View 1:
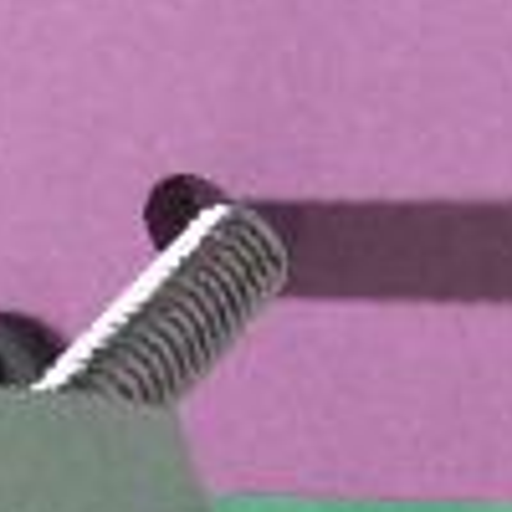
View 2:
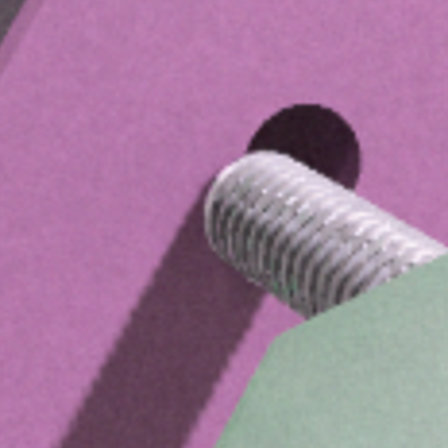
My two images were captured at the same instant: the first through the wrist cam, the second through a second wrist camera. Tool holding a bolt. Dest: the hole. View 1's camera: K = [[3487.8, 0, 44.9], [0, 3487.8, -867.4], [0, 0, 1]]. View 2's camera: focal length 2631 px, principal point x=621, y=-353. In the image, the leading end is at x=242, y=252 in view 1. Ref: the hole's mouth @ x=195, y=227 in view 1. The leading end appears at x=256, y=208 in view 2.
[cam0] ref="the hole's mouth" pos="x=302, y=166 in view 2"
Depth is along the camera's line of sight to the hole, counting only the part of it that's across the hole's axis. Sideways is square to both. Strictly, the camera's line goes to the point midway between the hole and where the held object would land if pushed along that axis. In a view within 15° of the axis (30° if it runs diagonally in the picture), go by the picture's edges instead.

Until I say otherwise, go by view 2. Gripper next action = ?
Swing the bolt's rear end 3° toward the viewer, pivoting on its leading end. Shift the bolt 2 mm toward the top of the picture and 1 mm away from the viewer. Then guide it straight in.
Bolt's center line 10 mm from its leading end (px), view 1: x=124, y=378
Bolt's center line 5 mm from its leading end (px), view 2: x=317, y=247
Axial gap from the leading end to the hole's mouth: 0 mm
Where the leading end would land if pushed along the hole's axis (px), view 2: x=253, y=207
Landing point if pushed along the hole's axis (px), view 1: x=245, y=249

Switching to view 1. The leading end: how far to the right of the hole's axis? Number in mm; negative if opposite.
2

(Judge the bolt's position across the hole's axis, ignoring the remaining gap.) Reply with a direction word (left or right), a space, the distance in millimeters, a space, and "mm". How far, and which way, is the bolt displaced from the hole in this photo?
right 2 mm
